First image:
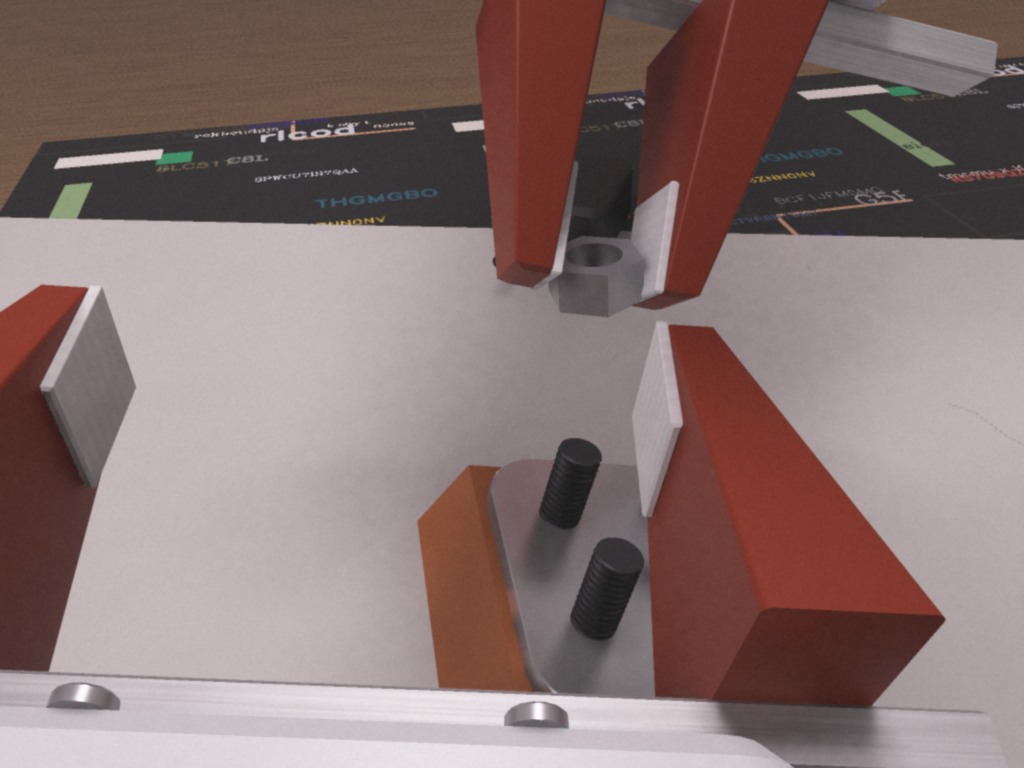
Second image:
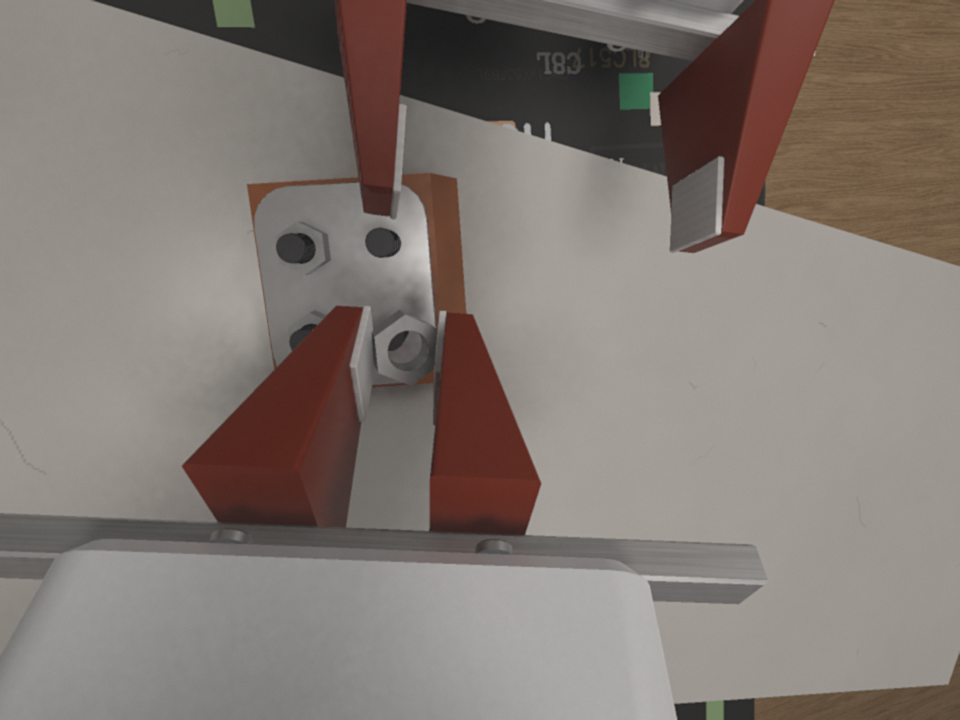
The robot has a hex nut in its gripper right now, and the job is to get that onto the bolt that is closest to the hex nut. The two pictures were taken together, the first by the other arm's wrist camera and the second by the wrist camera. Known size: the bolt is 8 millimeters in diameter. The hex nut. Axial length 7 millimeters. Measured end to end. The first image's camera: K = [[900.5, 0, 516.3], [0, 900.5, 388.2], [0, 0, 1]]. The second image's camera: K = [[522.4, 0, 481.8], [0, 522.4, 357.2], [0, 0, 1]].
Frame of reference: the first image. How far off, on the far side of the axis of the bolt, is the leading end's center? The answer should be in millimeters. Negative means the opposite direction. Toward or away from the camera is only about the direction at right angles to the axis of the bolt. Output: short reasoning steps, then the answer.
The first image: leading end at [595, 296], bolt at [581, 450]
The second image: leading end at [402, 343], bolt at [389, 337]
Let g be the gap along the axis, d the offset away from the first image's camera, and s the offset to the right in the first image
s ≈ -5.4 mm
In the first image it looks 22.8 mm out along the axis: 0.82 g + 0.57 d + 0.01 s = 22.8
In the second image it looks -0.6 mm out along the axis: 0.21 g + 0.92 d + 0.34 s = -0.6
Solving: g = 32.0 mm, d = -6.0 mm
Answer: -6.0
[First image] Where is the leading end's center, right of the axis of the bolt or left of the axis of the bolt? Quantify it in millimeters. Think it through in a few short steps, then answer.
Leading end at [595, 296], bolt at [581, 450]
Gap along the axis ≈ 31.8 mm
Pushed straight on, it lands at [545, 460]
Its miss has a component of 31.2 px left
Scale that way ≈ 5.81 px/mm
Offset = 31.2 / 5.81 = 5.4 mm
Answer: Left, 5.4 mm
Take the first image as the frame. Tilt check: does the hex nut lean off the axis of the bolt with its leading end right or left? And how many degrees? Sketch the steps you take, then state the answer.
Leading end at [595, 296]
10 mm back along its center line: [593, 234]
If it were straight, that would be at [614, 236]
The difference has a component of 19.8 px left
At about 6.89 px/mm, that's 19.8 / 6.89 = 2.9 mm
Its tail end leans asin(2.9 / 10) = 17° that way, so its leading end points right
Answer: Right, 17°
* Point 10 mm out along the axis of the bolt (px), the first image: [596, 404]
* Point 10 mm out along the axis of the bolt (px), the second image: [384, 343]
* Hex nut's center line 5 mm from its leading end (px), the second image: [406, 349]
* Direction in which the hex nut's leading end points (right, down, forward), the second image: [-0.33, -0.23, 0.92]
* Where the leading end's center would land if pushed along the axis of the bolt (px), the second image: [415, 323]
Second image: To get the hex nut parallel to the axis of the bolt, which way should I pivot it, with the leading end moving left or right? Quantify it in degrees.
Right, 17°
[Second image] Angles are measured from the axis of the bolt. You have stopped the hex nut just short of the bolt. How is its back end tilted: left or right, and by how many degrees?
Right, 17°
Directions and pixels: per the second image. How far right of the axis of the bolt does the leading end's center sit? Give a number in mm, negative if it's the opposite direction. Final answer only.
7.1
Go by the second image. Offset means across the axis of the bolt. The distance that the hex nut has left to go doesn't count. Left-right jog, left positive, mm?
7.1 mm
